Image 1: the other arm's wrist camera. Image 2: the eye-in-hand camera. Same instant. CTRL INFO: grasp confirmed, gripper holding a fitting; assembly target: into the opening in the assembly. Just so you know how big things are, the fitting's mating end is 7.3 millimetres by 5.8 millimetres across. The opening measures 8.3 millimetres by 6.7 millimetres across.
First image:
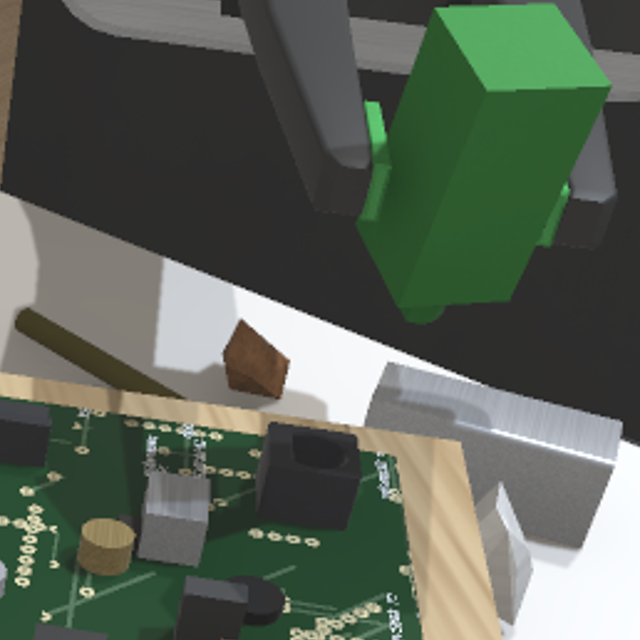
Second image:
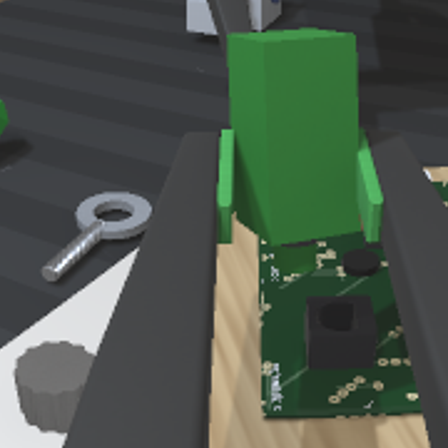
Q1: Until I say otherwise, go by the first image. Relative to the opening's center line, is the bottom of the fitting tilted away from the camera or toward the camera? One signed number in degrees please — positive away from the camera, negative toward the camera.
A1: +14

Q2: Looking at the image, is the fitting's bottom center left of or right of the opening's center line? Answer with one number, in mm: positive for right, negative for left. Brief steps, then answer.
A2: Bottom at (413, 304), opening at (314, 449)
Gap along the axis ≈ 16.9 mm
Pushed straight in, it lands at (377, 424)
Its miss has a component of 54.2 px right
Scale that way ≈ 8.07 px/mm
Offset = 54.2 / 8.07 = 6.7 mm
Answer: +6.7

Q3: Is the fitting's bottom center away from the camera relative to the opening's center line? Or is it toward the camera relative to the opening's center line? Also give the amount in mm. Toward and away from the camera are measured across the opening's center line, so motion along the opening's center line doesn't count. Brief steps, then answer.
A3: The first image: bottom at (413, 304), opening at (314, 449)
The second image: bottom at (296, 265), opening at (341, 315)
Let g be the gap along the axis, d the offset away from the first image's camera, and s the offset to the right in the first image
s ≈ 6.7 mm
In the first image it looks 19.8 mm out along the axis: 0.88 g + 0.48 d - 0.01 s = 19.8
In the second image it looks 7.1 mm out along the axis: 0.79 g - 0.61 d + 0.03 s = 7.1
Solving: g = 16.8 mm, d = 10.5 mm
Answer: Away, 10.5 mm

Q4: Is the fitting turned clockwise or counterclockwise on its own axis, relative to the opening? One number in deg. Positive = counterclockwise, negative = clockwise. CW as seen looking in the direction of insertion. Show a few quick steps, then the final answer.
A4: Across its bottom, its midline runs from (391, 305) to (434, 302)
Matched to the opening, that would run from (389, 299) to (436, 308)
So it's rolled about 20° counterclockwise
Answer: +20

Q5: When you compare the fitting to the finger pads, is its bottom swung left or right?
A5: Left

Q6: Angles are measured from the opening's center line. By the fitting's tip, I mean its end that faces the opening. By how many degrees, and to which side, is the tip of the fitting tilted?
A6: 5° to the left

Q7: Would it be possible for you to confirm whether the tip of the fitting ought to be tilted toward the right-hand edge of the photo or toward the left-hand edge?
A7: It ought to be tilted toward the right-hand edge.
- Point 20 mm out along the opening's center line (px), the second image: (347, 216)
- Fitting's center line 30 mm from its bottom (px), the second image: (290, 70)
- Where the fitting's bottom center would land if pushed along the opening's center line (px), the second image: (293, 349)

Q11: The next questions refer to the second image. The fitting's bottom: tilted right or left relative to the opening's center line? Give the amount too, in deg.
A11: Right, 4 deg

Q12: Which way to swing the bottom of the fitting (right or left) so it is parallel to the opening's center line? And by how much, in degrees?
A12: Left, 4 deg
